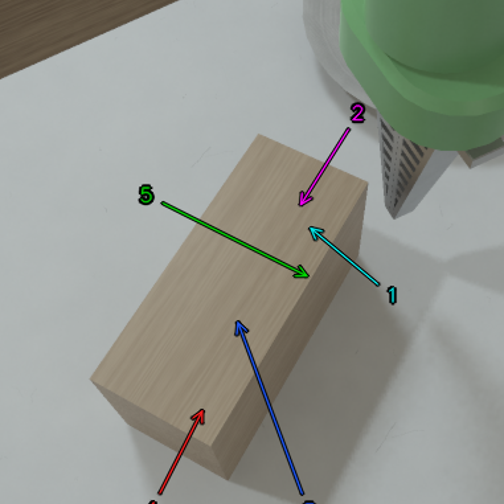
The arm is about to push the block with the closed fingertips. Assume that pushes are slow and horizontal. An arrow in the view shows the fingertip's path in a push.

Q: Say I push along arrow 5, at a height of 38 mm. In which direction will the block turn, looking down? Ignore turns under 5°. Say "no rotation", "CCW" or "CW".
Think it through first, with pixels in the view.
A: The push goes from [162, 203] to [306, 275].
In the view, it goes mostly right.
The center of mass is at [243, 308].
The push's line passes above the center of mass.
Pushing right, above the center of mass, turns it clockwise.
Answer: CW
